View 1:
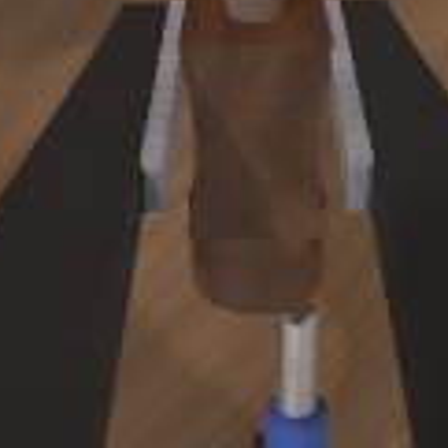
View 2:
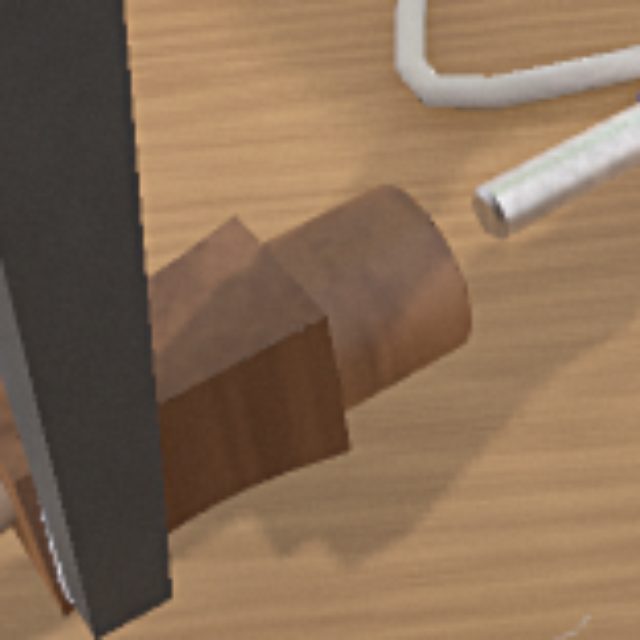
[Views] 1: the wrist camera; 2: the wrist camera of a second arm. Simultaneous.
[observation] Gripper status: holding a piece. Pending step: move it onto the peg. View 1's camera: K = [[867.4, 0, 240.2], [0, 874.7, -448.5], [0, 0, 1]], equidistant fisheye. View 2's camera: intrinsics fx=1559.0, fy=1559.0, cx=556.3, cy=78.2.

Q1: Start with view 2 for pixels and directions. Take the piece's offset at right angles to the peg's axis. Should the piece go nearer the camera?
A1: No
